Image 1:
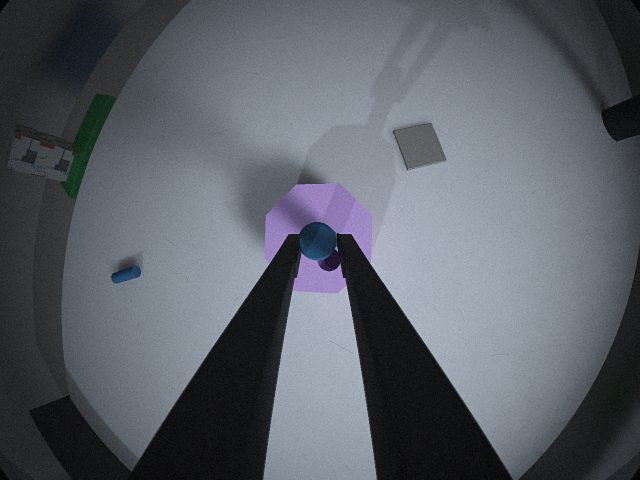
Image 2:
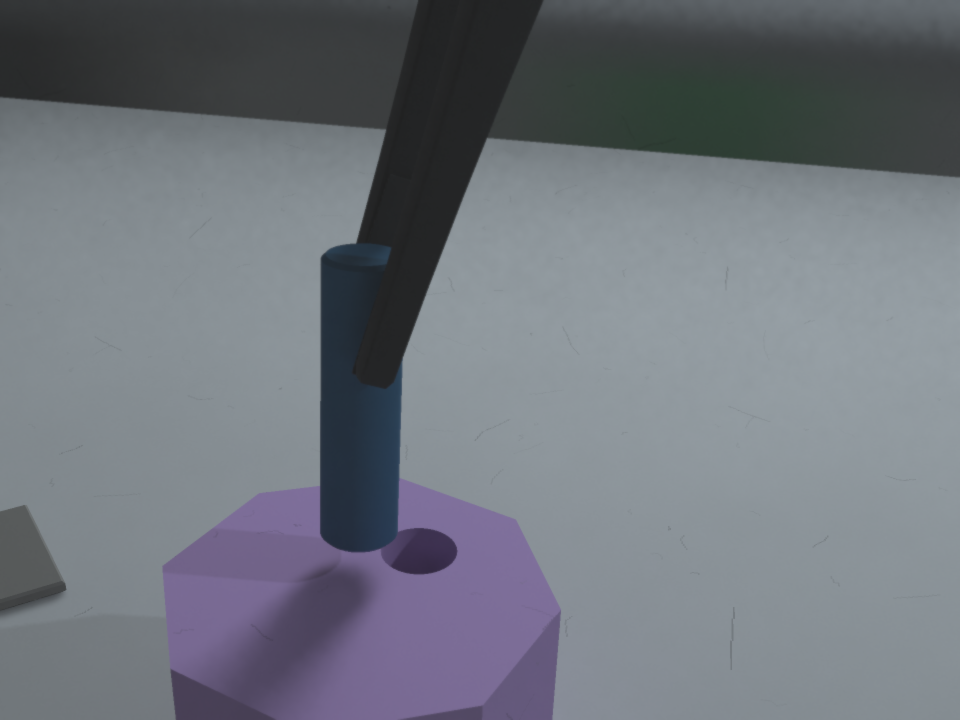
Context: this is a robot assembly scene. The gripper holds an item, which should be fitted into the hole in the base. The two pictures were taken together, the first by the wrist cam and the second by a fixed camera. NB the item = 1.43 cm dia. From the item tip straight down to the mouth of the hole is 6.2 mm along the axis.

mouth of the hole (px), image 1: (328, 259)
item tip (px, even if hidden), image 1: (326, 239)
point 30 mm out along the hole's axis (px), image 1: (319, 261)
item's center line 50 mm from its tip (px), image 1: (317, 241)
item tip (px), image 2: (358, 534)
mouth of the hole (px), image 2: (419, 550)
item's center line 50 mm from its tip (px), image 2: (362, 277)
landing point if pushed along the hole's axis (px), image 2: (359, 562)
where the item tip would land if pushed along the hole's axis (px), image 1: (327, 240)
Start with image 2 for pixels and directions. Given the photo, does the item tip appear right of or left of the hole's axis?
left
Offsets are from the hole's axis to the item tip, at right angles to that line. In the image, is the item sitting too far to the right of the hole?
No
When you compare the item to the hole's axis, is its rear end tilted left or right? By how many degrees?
right, 1 degree
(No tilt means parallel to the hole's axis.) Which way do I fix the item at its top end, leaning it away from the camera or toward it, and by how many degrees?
Toward the camera, 6°
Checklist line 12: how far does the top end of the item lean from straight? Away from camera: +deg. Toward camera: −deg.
6°
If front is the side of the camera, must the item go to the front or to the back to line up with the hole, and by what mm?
To the back, 3.3 mm.
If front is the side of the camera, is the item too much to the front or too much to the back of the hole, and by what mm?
Too much to the front, 3.3 mm.
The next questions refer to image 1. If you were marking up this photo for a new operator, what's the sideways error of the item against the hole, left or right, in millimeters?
Left, 0.7 mm
